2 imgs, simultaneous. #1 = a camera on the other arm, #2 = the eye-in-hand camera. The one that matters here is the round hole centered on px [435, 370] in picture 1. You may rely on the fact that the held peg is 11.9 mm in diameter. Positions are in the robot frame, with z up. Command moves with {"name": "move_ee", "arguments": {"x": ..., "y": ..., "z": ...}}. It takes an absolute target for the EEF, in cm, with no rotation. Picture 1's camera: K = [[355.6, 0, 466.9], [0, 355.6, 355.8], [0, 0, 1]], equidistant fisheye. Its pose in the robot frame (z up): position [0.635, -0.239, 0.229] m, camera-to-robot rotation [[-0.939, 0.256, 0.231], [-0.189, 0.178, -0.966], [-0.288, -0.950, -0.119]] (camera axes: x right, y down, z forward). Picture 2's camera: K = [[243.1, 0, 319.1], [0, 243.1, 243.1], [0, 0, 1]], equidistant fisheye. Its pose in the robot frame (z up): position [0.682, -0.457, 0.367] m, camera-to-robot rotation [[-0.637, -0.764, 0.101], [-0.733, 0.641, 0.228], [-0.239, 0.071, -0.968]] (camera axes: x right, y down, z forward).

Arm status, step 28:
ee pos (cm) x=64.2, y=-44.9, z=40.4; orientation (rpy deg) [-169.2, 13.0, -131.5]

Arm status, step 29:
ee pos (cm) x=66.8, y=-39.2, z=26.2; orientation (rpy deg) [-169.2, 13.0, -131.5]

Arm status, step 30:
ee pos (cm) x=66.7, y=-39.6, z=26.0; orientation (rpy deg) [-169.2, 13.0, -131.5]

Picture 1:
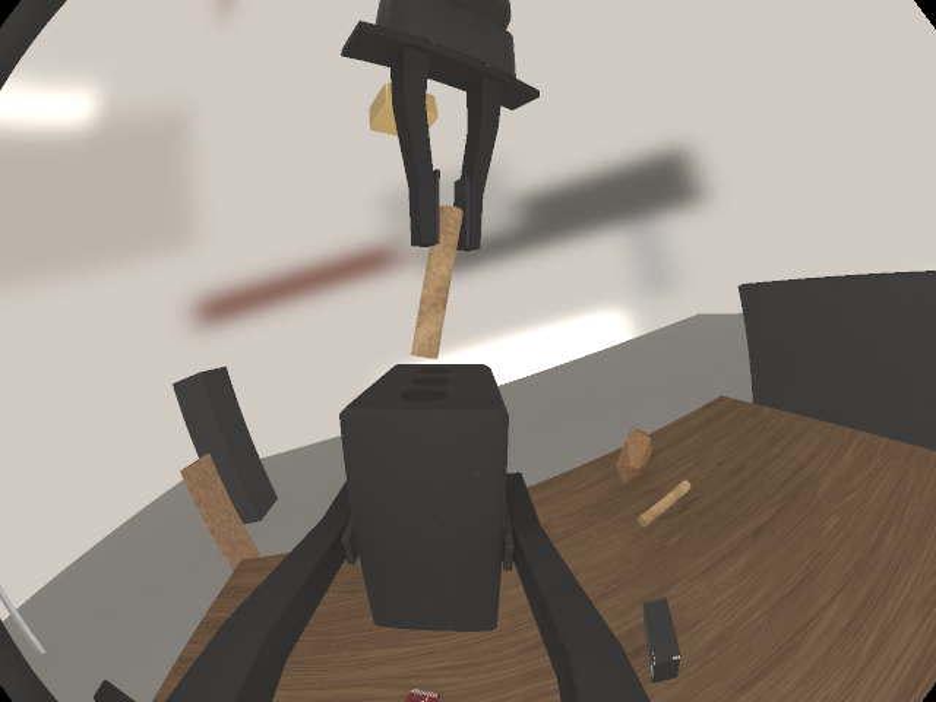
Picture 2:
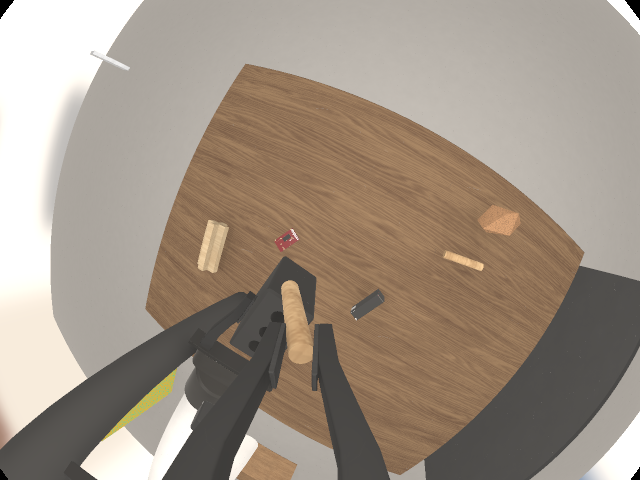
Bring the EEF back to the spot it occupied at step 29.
{"name": "move_ee", "arguments": {"x": 66.8, "y": -39.2, "z": 26.2}}
